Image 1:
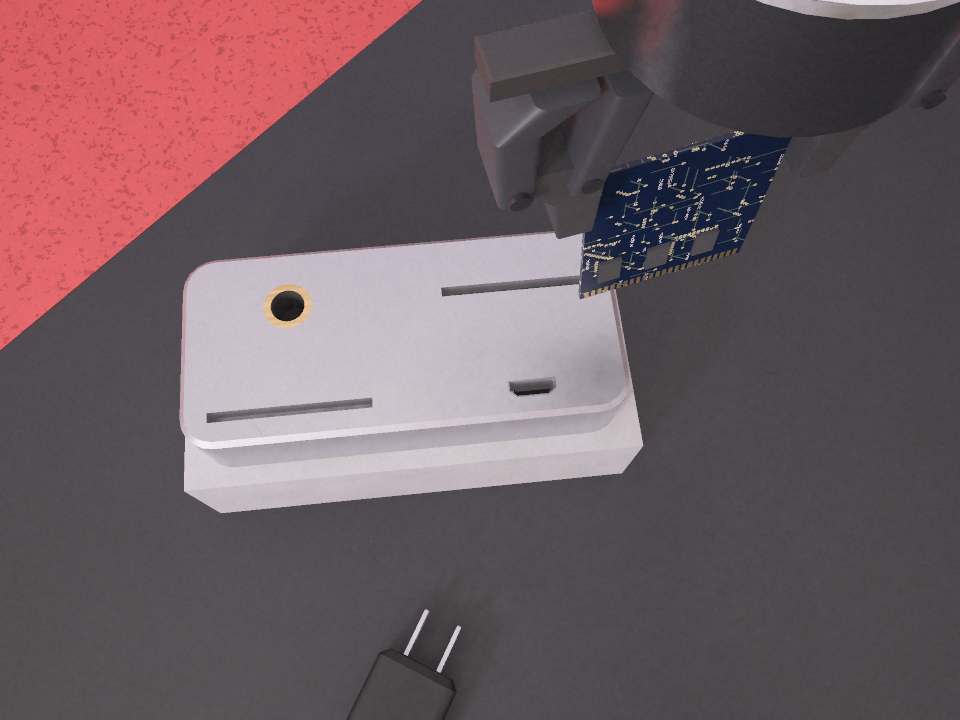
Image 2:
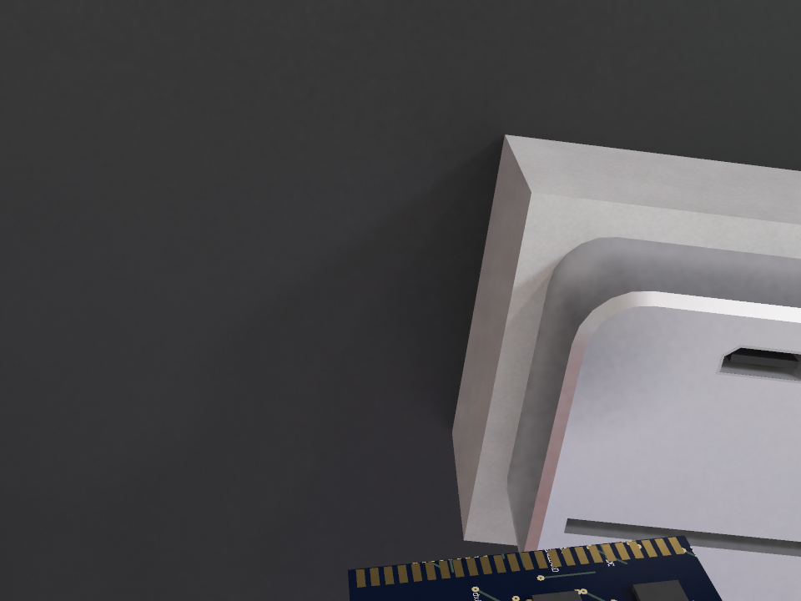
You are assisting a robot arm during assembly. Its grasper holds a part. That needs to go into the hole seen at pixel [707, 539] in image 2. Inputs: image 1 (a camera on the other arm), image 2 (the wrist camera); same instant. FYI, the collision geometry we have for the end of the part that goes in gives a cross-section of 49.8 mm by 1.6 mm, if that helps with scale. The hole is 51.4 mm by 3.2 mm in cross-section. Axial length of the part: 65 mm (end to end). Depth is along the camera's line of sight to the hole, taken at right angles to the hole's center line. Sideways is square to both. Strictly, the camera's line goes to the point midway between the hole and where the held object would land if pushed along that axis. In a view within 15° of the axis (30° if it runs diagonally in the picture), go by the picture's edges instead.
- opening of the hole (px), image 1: [519, 285]
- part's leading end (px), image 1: [658, 273]
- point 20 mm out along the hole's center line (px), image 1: [522, 256]
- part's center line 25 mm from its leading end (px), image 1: [669, 233]
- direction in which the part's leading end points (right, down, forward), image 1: [0.08, 0.34, 0.94]
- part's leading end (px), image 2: [517, 555]
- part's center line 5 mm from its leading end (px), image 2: [525, 579]
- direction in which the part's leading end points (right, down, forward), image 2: [-0.09, -0.42, 0.90]
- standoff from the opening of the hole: 24 mm
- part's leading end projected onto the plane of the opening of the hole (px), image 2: [500, 462]
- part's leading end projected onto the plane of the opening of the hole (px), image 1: [642, 306]
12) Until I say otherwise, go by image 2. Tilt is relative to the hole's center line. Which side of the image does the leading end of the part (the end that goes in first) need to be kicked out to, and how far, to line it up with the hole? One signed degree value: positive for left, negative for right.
-5°
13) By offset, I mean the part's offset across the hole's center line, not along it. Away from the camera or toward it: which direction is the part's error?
Toward the camera.
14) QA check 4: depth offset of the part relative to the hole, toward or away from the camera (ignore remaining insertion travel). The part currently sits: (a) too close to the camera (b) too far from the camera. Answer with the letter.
a
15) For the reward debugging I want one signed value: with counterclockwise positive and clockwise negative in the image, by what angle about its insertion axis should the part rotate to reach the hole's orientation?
-10°
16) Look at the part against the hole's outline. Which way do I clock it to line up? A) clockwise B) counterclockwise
A
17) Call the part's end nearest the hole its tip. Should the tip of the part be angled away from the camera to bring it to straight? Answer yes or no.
yes
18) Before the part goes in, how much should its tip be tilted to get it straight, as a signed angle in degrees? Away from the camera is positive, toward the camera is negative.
+2°
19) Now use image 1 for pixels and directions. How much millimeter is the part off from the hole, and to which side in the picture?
41 mm to the right
